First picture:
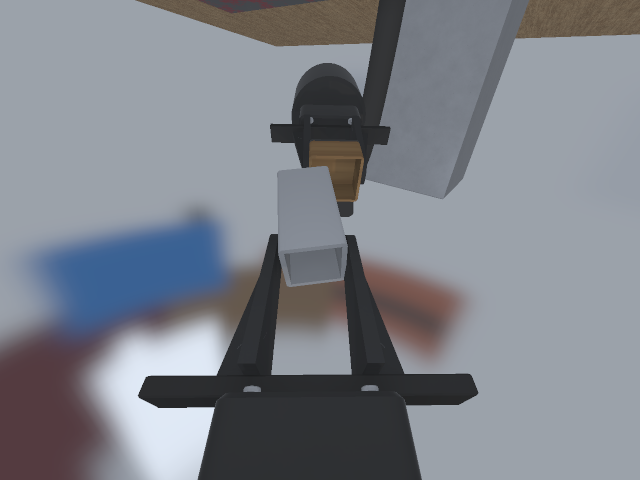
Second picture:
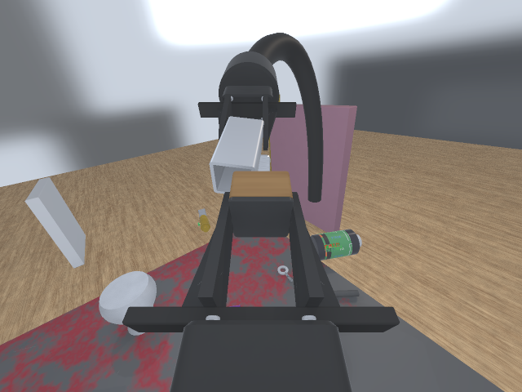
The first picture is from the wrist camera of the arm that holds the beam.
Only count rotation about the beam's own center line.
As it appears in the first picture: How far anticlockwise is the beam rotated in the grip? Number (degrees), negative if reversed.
+4

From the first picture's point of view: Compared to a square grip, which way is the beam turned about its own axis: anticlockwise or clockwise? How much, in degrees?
4° anticlockwise

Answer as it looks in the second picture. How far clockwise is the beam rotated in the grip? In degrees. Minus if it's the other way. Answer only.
+4

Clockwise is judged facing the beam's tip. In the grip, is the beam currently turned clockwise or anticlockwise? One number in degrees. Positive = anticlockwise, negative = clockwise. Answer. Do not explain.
-4

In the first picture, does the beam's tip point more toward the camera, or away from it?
Away
